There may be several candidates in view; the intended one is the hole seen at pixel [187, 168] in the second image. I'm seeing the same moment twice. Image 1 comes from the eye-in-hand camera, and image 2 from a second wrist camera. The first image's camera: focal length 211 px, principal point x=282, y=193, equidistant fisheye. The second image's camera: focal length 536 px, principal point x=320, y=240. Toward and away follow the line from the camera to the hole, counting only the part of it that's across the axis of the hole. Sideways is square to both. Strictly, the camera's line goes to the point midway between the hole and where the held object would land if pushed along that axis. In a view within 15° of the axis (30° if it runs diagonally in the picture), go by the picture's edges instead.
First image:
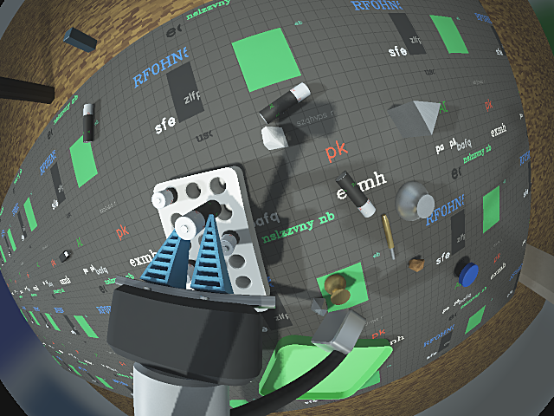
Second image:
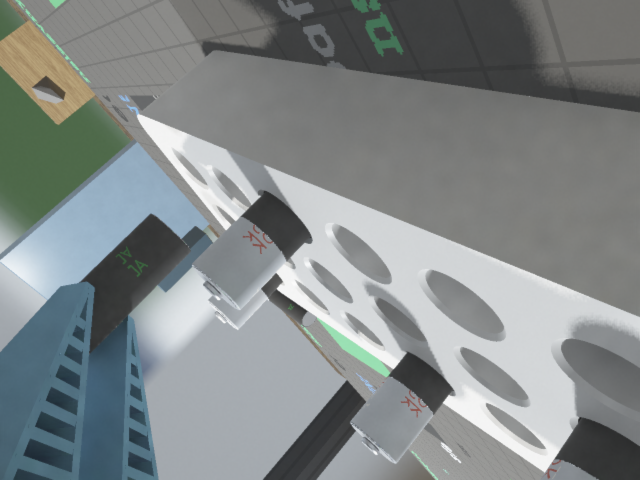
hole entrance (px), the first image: x=217, y=185
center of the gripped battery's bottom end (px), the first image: x=213, y=208
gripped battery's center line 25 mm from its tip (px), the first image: x=201, y=217
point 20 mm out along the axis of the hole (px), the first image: x=210, y=189
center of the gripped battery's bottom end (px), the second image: x=171, y=231
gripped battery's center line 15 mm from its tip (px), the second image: x=129, y=273
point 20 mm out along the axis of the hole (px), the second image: x=135, y=215
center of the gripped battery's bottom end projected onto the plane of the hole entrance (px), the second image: x=218, y=187
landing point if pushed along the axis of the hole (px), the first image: x=219, y=203

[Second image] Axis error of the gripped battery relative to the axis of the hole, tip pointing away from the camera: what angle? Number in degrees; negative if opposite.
-2

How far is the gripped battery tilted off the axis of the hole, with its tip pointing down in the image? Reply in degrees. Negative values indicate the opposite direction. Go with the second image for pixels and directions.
-1

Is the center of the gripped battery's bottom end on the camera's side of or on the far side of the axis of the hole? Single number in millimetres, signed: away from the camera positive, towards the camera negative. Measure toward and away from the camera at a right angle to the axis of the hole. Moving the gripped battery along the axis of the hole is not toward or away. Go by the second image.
-12.3

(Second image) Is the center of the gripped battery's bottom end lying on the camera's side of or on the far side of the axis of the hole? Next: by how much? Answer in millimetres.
12.3 mm to the camera's side

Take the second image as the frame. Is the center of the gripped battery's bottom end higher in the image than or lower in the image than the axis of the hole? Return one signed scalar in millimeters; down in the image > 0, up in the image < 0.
9.6

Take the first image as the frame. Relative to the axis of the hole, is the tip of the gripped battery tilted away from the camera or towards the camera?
towards
